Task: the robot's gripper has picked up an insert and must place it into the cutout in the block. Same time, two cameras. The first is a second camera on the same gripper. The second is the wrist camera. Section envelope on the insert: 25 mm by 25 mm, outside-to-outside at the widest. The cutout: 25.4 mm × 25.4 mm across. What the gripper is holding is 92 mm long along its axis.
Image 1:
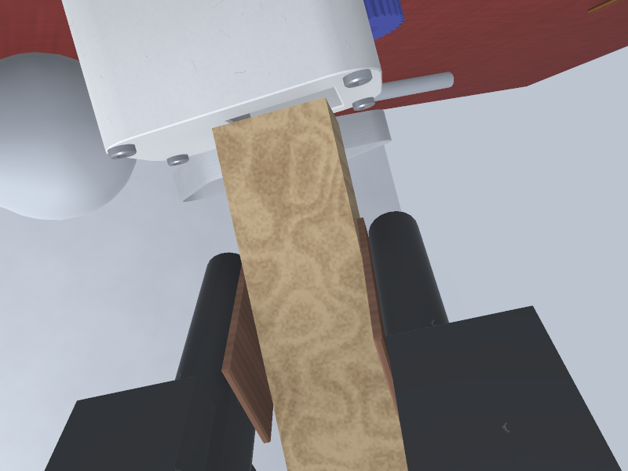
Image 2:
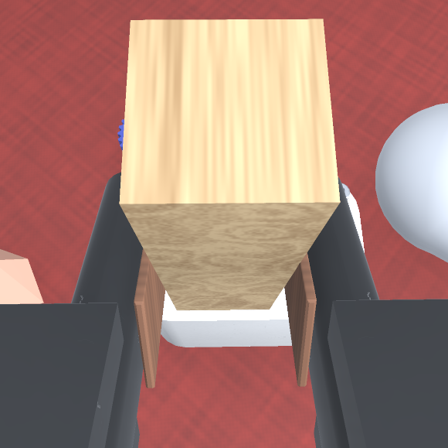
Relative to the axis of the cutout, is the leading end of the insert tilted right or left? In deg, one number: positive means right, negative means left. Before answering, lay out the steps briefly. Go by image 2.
Leading end at [222, 264]
50 mm back along its center line: [224, 209]
If it were straight, that would be at [216, 189]
The difference has a component of 6.3 px right
At about 5.13 px/mm, that's 6.3 / 5.13 = 1.2 mm
Its rear end leans asin(1.2 / 50) = 1° that way, so its leading end points left
Answer: -1

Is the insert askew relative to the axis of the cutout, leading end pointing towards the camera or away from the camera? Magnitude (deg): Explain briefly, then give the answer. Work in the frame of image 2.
If it were straight, the insert would be seen about 17° from end-on
It's seen about 12° from end-on
Its rear end leans 17 - 12 = 5° towards the camera, so its leading end points away from the camera
Answer: away, 5 deg

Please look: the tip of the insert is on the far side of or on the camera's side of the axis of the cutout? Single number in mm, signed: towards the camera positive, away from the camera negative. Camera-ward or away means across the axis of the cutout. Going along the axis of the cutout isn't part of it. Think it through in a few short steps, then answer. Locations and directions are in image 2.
Image 2: leading end at [222, 264], cutout at [217, 238]
Image 1: leading end at [280, 125], cutout at [289, 112]
Let g be the gap along the axis, d the offset away from image 2's camera, and s the offset to the right in image 2
s ≈ 0.9 mm
In image 2 it looks -7.2 mm out along the axis: 0.33 g + 0.94 d - 0.01 s = -7.2
In image 1 it looks 2.2 mm out along the axis: 0.98 g + 0.19 d + 0.04 s = 2.2
Solving: g = 4.0 mm, d = -9.0 mm
Answer: 9.0

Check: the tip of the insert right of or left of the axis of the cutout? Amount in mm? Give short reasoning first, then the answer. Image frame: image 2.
Leading end at [222, 264], cutout at [217, 238]
Gap along the axis ≈ 3.9 mm
Pushed straight in, it lands at [222, 268]
Its miss has a component of 3.0 px right
Scale that way ≈ 3.47 px/mm
Offset = 3.0 / 3.47 = 0.9 mm
Answer: right, 0.9 mm

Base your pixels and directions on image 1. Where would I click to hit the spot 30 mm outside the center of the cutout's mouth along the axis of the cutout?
[321, 228]

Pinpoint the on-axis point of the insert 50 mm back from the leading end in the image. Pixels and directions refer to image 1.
[328, 335]

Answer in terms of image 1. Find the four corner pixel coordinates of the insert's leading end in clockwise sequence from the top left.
[211, 128], [325, 97], [338, 123], [245, 147]

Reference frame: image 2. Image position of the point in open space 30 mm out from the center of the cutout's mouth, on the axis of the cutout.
[212, 196]

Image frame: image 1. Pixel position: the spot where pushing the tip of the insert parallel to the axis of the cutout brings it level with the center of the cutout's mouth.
[276, 109]
